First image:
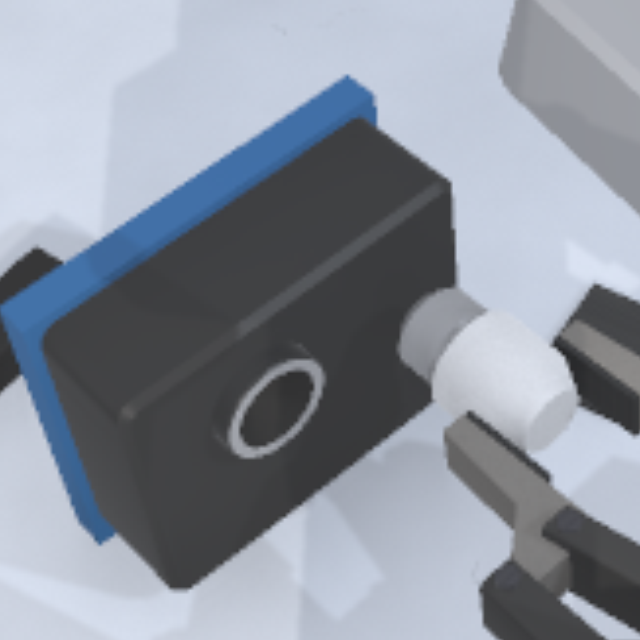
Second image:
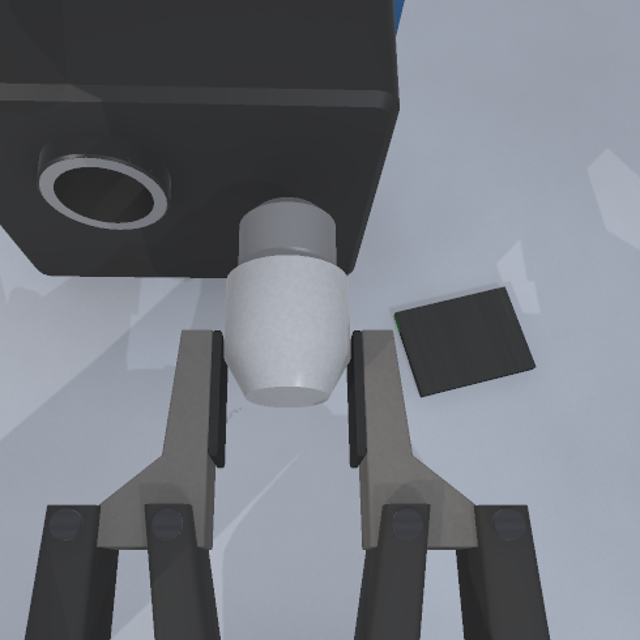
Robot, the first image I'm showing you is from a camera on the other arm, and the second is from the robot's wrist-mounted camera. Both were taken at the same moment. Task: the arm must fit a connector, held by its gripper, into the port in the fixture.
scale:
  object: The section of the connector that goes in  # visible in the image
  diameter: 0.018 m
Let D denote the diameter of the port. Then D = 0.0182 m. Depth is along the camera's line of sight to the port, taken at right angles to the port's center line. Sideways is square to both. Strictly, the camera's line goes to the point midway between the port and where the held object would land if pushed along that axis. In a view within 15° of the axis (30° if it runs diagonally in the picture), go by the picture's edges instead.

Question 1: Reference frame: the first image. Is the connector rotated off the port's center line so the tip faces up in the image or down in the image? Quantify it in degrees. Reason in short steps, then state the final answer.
Tip at (423, 318)
30 mm back along its center line: (532, 405)
If it were straight, that would be at (532, 405)
The difference has a component of 0.0 px up in the image
At about 5.34 px/mm, that's 0.0 / 5.34 = 0.0 mm
Its tail end leans asin(0.0 / 30) = 0° that way
Answer: 0°
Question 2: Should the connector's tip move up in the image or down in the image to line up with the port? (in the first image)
down
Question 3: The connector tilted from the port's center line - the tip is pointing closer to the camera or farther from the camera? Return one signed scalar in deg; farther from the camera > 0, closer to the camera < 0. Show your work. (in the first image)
Tip at (423, 318)
30 mm back along its center line: (532, 405)
If it were straight, that would be at (532, 405)
The difference has a component of 0.0 px farther from the camera
At about 2.22 px/mm, that's 0.0 / 2.22 = 0.0 mm
Its tail end leans asin(0.0 / 30) = 0° that way
Answer: 0
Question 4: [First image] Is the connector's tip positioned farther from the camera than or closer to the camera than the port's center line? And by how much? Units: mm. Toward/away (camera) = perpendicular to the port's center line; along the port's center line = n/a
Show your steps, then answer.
The first image: tip at (423, 318), port at (277, 408)
The second image: tip at (287, 216), port at (104, 197)
Let g be the gap along the axis, d the offset away from the first image's camera, and s the offset downward in the first image
s ≈ -31.6 mm
In the first image it looks 9.4 mm out along the axis: 0.86 g + 0.51 d + 0.03 s = 9.4
In the second image it looks 32.7 mm across the axis (right is positive): 0.67 d - 0.74 s = 32.7
Solving: g = 3.8 mm, d = 13.9 mm
Answer: farther, 13.9 mm
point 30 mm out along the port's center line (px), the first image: (382, 504)
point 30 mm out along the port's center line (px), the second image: (90, 347)
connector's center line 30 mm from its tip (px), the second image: (287, 368)
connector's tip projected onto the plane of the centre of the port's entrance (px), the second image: (287, 198)
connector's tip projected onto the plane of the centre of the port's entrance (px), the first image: (410, 308)
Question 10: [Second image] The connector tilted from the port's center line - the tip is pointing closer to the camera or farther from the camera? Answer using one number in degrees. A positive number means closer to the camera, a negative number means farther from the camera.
0
